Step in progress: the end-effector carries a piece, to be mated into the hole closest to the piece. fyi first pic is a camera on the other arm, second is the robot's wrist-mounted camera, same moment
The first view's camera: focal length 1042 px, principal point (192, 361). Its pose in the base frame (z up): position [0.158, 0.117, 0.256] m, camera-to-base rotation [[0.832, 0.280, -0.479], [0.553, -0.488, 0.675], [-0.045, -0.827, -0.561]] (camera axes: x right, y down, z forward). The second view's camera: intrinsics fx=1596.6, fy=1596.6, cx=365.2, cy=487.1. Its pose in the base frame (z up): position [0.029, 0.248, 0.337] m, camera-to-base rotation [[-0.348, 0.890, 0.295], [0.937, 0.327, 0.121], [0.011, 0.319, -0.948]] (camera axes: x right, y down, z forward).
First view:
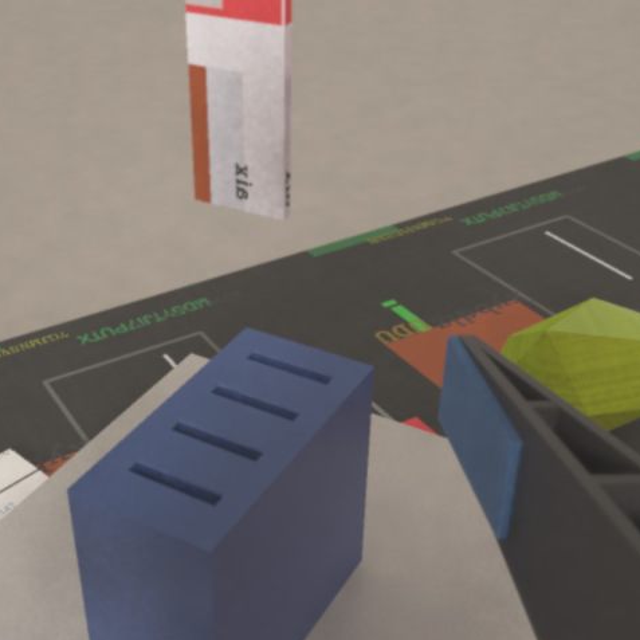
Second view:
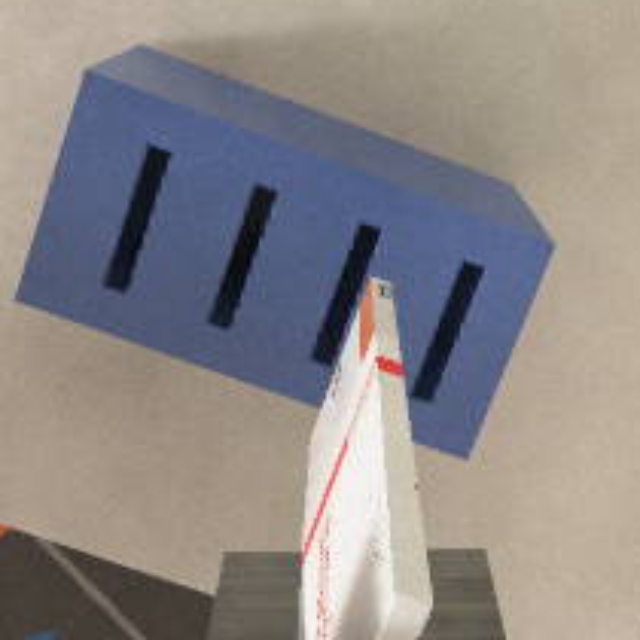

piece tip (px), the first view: (241, 208)
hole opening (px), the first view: (254, 401)
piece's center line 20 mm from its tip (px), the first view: (239, 101)
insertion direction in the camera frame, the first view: [0.05, 0.83, 0.56]
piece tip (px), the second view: (350, 361)
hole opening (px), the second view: (345, 296)
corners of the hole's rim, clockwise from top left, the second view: (360, 223), (381, 231), (330, 367), (310, 360)
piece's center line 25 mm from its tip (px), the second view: (350, 428)
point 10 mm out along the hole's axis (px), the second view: (345, 313)
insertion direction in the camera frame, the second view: [-0.01, -0.32, 0.95]
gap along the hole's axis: 42.8 mm
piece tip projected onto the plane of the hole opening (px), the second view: (349, 282)
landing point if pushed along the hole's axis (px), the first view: (245, 399)
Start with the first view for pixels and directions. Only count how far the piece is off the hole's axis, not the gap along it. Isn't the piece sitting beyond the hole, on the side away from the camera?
Yes
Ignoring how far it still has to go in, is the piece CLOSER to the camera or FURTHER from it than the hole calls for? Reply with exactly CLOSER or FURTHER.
FURTHER
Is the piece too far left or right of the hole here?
left
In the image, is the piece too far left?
Yes
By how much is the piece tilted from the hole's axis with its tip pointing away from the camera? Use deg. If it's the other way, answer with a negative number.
0
